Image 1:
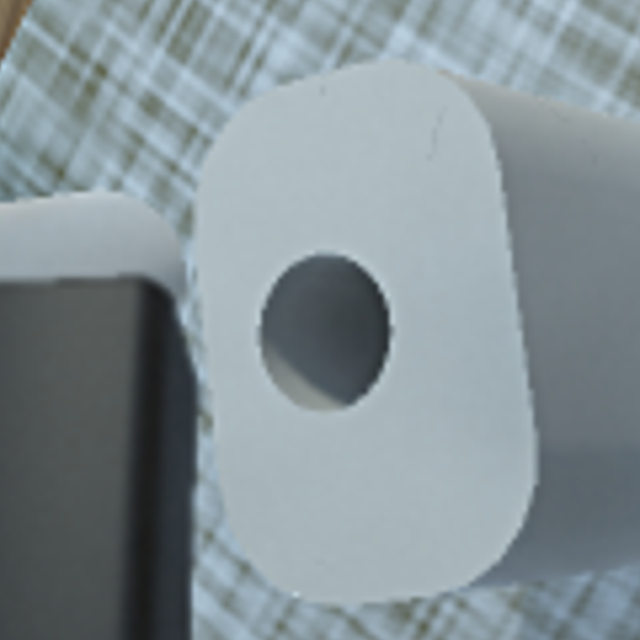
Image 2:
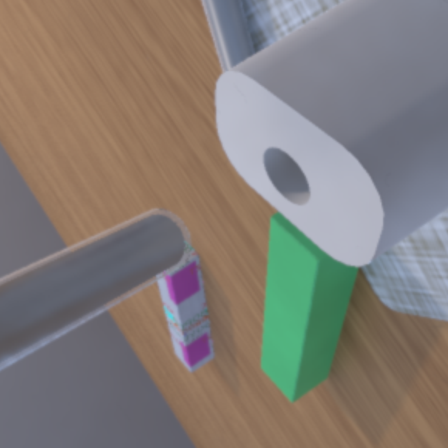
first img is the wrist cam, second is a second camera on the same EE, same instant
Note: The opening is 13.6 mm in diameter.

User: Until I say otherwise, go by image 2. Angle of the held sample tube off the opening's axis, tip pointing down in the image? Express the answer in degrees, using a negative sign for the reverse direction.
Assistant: 4
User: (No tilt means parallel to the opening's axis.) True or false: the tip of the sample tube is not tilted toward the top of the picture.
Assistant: True
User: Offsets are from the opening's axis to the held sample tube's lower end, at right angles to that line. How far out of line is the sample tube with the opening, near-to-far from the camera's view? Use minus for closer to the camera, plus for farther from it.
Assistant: +2 mm
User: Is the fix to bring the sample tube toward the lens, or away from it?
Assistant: Toward the lens, 2 mm.
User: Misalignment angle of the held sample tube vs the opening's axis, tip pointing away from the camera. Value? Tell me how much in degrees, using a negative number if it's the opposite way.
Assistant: 31
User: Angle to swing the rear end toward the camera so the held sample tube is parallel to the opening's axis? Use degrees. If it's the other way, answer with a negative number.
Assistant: -31
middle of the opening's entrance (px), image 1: (323, 332)
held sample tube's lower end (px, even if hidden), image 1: (105, 274)
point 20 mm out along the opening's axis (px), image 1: (174, 321)
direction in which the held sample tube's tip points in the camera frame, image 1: [0.00, 0.13, 0.99]
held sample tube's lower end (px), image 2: (167, 237)
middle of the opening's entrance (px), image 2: (285, 176)
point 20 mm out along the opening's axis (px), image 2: (206, 227)
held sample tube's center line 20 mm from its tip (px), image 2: (98, 272)
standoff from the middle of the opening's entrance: 2.7 cm
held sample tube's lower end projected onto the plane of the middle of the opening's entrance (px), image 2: (274, 169)
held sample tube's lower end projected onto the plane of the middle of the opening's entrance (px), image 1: (314, 296)
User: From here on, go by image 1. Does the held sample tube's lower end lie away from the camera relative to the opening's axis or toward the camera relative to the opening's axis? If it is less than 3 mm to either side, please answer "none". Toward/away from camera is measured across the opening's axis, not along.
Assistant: none
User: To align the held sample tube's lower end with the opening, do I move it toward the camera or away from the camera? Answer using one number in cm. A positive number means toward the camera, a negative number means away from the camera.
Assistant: 0.1
